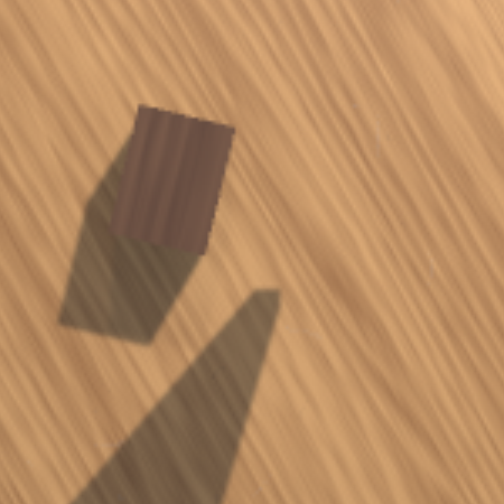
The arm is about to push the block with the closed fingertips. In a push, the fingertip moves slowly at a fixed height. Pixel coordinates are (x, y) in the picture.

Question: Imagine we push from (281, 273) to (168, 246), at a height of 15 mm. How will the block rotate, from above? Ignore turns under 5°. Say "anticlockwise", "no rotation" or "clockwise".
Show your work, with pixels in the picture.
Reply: In the picture, it goes mostly left.
The center of mass is at (172, 181).
The push's line passes below the center of mass.
Pushing left, below the center of mass, turns it clockwise.
Answer: clockwise
